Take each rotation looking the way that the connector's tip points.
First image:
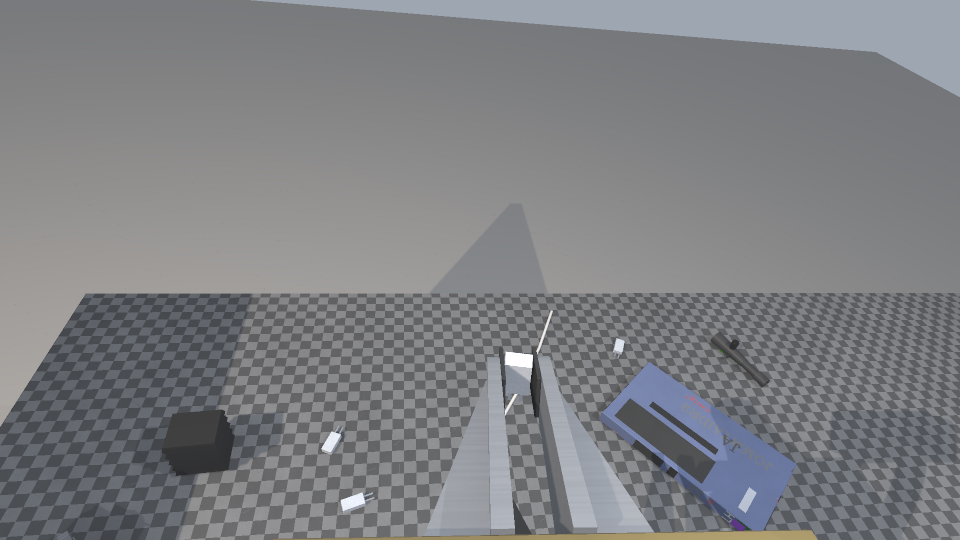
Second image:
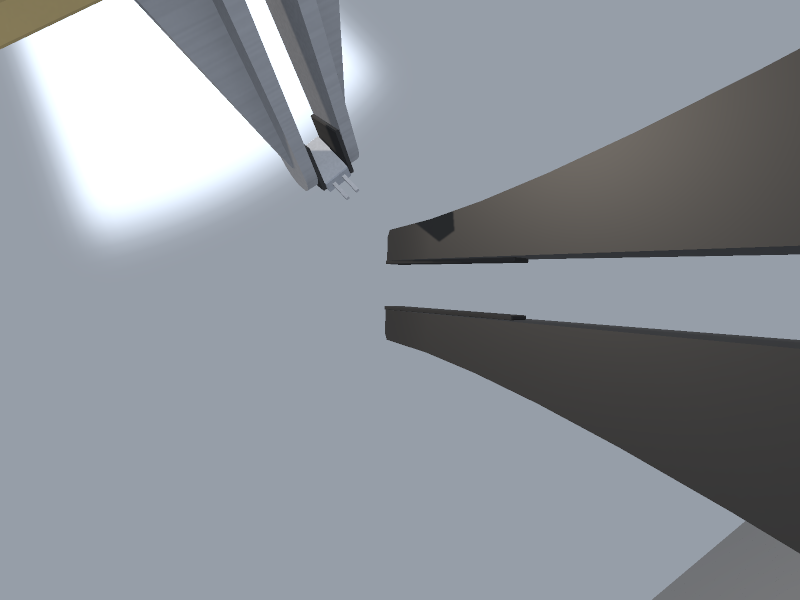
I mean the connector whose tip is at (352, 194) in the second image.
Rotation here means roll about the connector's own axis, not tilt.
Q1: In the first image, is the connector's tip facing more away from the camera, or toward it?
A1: Away
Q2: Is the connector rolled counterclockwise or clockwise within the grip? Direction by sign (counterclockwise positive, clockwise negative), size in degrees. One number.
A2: -9
